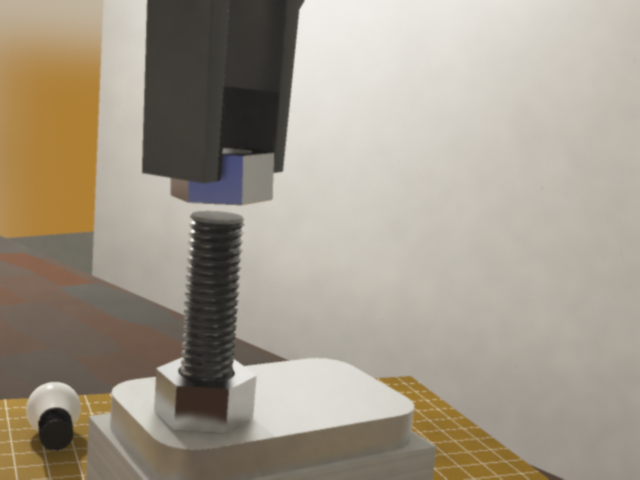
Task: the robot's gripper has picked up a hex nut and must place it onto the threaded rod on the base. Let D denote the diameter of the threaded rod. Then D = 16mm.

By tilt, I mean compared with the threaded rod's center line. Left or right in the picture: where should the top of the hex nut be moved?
Right
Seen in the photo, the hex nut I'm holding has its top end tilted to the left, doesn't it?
Yes
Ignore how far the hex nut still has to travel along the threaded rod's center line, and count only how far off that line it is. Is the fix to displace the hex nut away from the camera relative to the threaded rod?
No
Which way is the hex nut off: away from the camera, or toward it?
away
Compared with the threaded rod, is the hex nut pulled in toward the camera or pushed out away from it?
Pushed out
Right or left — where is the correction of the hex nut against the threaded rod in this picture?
Left
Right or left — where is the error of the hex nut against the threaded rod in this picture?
Right
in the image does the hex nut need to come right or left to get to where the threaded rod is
left
